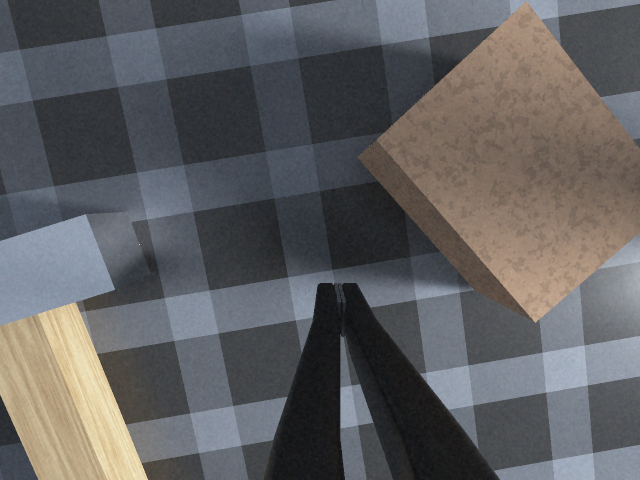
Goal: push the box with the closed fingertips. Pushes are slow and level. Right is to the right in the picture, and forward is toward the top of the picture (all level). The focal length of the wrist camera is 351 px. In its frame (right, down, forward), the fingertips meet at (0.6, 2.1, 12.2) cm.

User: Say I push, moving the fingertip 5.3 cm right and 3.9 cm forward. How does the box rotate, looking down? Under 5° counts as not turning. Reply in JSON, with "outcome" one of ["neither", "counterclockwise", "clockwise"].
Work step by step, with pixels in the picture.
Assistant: The push goes from (337, 299) to (492, 186).
In the picture, it goes mostly right.
The center of mass is at (494, 175). Projected to the push's height, it's at (508, 173).
The push's line passes through the center of mass.
Pushing right, through the center of mass, slides it with almost no turn.
Answer: {"outcome": "neither"}

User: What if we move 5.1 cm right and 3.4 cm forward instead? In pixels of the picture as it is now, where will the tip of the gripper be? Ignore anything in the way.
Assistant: (487, 200)

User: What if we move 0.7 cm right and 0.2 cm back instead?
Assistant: (356, 304)

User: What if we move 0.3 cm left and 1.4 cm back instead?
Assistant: (329, 339)

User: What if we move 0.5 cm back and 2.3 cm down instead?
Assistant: (332, 295)

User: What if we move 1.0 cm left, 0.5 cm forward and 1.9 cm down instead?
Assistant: (307, 273)
